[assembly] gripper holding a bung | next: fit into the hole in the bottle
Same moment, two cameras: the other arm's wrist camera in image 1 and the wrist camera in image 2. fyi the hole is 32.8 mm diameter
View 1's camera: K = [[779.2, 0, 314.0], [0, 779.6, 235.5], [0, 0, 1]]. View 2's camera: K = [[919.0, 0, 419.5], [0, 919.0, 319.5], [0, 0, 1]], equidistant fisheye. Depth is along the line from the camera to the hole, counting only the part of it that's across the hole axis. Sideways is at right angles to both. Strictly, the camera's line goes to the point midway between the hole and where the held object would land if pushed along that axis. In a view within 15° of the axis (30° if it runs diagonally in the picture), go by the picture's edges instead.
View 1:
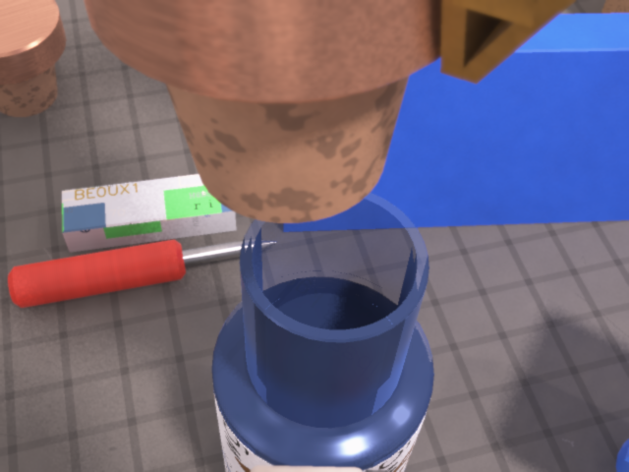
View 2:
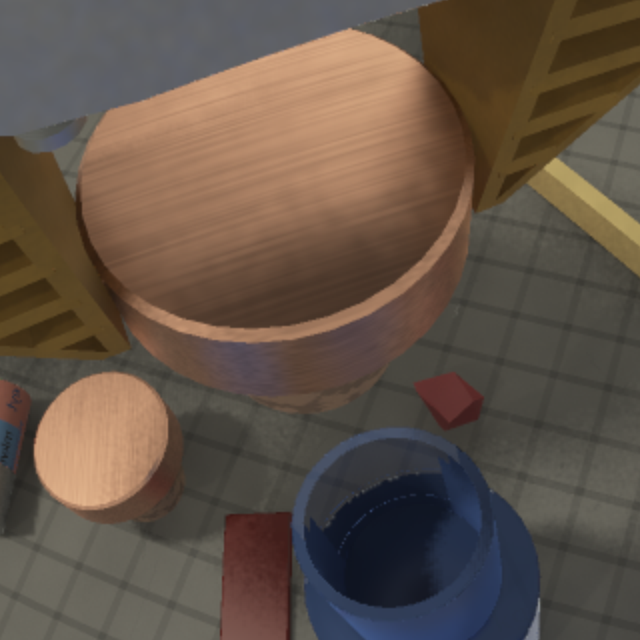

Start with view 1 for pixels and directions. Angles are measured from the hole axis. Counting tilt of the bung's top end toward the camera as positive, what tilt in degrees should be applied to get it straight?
6°

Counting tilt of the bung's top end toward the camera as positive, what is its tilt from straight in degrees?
-6°

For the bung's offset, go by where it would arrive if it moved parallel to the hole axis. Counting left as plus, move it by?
-8.4 mm

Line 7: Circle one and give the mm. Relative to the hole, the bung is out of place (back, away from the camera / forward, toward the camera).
Forward, toward the camera, 14.0 mm

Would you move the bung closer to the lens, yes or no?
No

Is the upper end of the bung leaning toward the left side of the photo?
Yes
